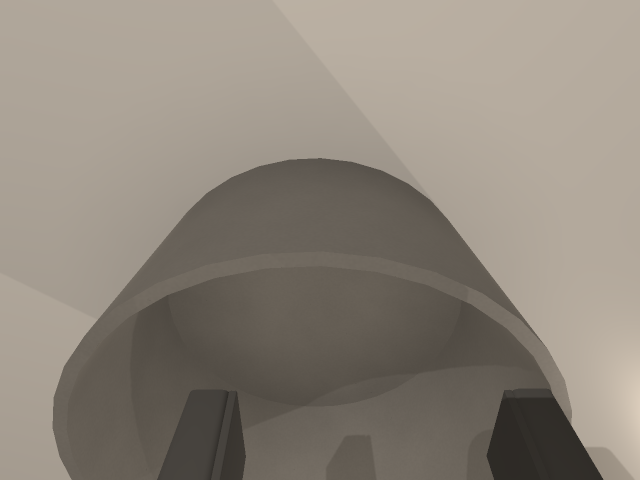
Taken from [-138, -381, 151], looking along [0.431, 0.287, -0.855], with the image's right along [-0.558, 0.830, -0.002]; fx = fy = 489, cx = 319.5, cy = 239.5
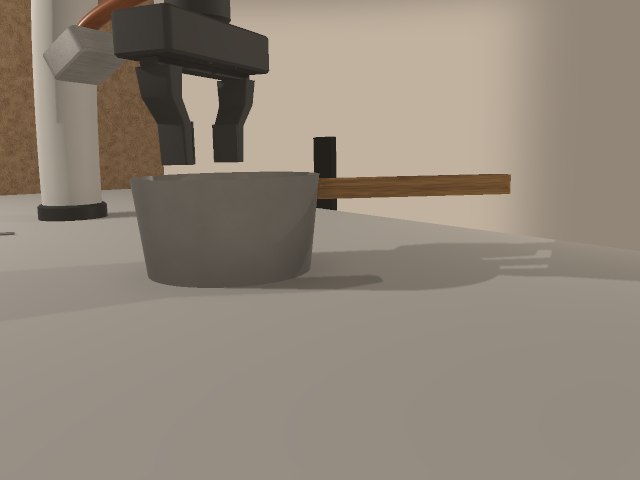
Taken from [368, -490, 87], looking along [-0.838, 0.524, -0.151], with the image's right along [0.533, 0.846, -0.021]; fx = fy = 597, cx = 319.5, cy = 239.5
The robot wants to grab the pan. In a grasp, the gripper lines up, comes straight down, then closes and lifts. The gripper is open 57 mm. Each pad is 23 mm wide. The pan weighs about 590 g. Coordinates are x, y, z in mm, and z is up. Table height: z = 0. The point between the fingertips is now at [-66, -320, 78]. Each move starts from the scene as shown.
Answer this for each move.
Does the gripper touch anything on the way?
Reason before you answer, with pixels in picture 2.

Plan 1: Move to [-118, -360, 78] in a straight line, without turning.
Path of the gripper's tip: [205, 163] to [133, 164]
Height above the table: 78 mm to 78 mm
Nothing is in the way.
Answer: No.

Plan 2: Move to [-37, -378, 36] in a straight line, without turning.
Path of the gripper's tip: [205, 163] to [143, 228]
Height above the table: 78 mm to 36 mm
After 28 mm, a finger hits the pan at [137, 188].
Answer: Yes.

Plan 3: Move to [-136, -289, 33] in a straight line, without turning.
Path of the gripper's tip: [205, 163] to [212, 212]
Height above the table: 78 mm to 33 mm
After 18 mm, a finger hits the pan at [225, 172].
Answer: Yes.
